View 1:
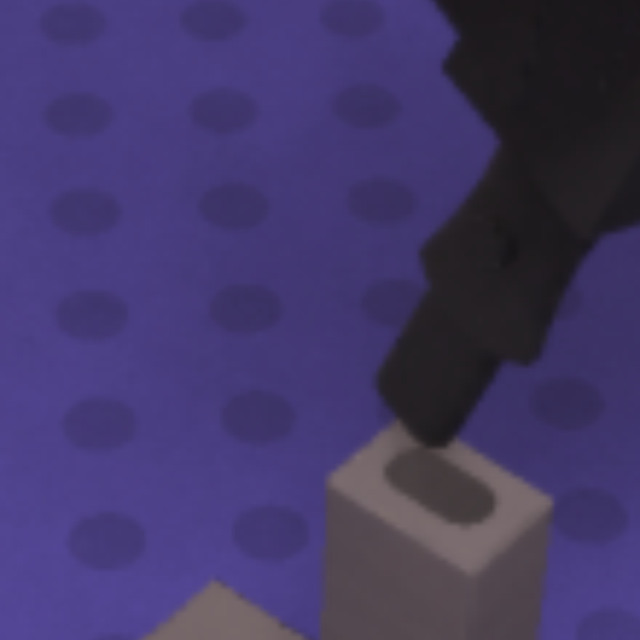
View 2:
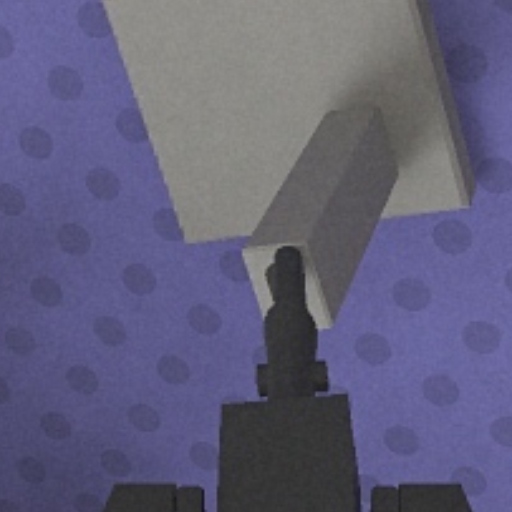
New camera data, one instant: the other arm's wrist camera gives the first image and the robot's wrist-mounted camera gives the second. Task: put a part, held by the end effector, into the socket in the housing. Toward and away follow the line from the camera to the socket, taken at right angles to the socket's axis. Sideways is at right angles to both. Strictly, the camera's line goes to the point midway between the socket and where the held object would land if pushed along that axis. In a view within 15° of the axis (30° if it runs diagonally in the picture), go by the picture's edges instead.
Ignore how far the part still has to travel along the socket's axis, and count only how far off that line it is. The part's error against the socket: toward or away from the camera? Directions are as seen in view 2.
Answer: Toward
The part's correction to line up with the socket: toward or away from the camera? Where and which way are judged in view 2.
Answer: Away
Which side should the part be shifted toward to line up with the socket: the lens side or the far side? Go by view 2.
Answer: the far side
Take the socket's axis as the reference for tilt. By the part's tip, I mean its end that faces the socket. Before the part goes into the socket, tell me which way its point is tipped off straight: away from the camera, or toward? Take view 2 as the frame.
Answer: Toward
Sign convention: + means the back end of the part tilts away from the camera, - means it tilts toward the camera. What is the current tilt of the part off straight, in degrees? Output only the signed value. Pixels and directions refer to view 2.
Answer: +5
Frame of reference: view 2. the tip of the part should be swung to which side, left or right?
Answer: right
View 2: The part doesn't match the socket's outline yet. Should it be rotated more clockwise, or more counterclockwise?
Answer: It should be rotated more counterclockwise.
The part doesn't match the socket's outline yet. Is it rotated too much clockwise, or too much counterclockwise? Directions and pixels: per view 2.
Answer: It's rotated too much clockwise.
